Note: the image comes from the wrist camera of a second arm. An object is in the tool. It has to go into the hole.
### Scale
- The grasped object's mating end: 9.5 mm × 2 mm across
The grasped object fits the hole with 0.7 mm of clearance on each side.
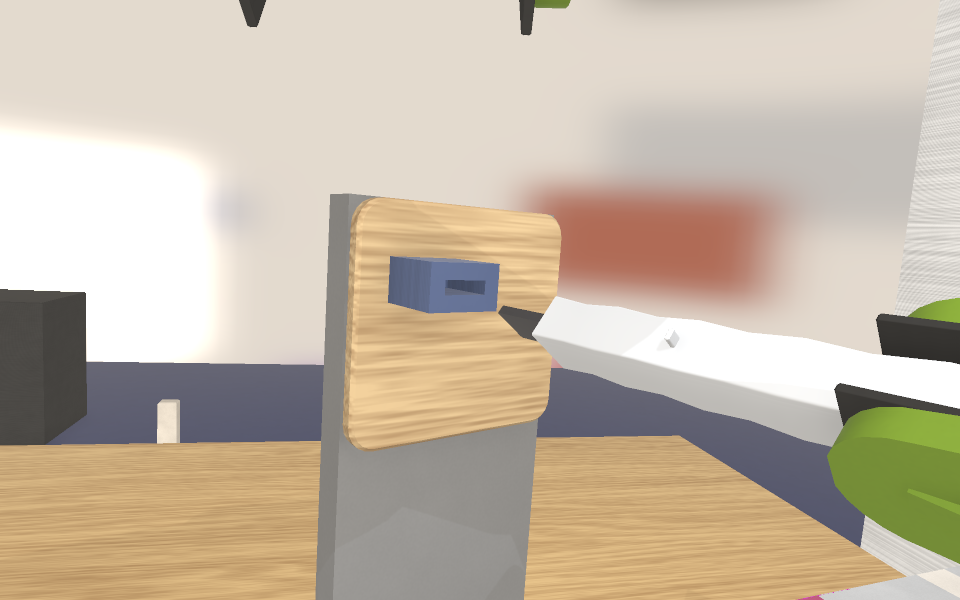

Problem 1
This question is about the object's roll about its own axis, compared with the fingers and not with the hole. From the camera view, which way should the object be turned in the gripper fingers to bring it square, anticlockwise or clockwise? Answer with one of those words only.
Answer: clockwise

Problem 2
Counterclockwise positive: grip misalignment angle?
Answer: +13°

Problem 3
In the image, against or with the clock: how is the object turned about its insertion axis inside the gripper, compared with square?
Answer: against the clock

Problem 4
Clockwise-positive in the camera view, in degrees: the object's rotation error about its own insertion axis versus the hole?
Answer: 38°

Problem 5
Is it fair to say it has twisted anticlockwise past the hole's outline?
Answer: No

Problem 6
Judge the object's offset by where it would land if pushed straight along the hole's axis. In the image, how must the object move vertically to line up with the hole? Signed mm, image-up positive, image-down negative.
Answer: +5 mm

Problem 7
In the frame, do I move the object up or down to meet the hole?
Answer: up

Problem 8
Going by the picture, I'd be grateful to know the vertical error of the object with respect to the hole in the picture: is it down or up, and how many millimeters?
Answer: Down, 5 mm

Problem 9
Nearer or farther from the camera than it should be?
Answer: farther

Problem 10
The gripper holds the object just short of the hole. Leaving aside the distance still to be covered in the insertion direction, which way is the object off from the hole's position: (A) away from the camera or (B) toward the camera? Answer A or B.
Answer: A

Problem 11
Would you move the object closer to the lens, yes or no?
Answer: Yes
